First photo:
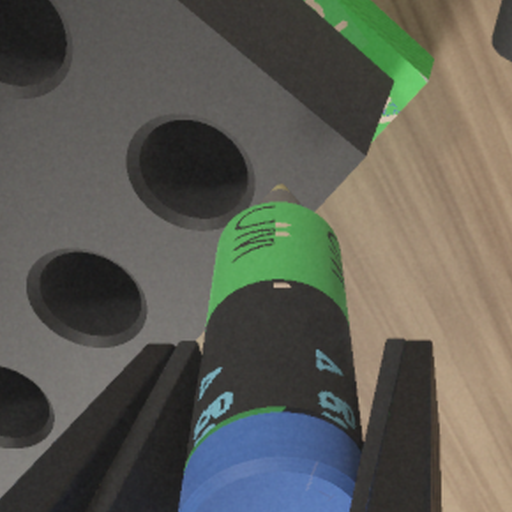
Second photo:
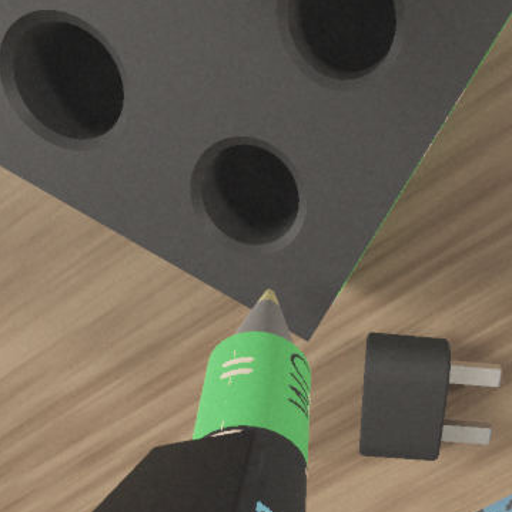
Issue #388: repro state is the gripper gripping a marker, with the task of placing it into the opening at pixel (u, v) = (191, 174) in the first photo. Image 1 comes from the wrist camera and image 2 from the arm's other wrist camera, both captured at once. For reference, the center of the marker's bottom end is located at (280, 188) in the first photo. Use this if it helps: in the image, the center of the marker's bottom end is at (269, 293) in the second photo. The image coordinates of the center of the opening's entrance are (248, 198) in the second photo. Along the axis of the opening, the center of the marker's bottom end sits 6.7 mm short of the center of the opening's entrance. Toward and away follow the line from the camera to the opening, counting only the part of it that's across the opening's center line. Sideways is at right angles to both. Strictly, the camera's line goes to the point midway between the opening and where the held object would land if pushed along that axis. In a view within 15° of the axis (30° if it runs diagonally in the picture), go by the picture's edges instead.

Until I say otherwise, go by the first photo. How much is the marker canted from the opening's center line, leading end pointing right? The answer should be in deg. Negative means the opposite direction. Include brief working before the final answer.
Leading end at (280, 188)
50 mm back along its center line: (279, 326)
If it were straight, that would be at (198, 337)
The difference has a component of 79.4 px right
At about 7.31 px/mm, that's 79.4 / 7.31 = 10.9 mm
Its tail end leans asin(10.9 / 50) = 13° that way, so its leading end points left
Answer: -13
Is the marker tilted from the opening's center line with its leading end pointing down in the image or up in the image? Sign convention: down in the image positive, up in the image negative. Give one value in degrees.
1
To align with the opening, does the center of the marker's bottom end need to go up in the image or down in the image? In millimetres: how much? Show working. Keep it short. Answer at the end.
Leading end at (280, 188), opening at (191, 174)
Gap along the axis ≈ 6.7 mm
Pushed straight in, it lands at (288, 174)
Its miss has a component of 0.9 px down in the image
Scale that way ≈ 4.95 px/mm
Offset = 0.9 / 4.95 = 0.2 mm
Answer: 0.2 mm up
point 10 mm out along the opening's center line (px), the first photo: (174, 196)
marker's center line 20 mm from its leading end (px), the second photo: (263, 347)
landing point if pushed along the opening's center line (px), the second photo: (274, 283)
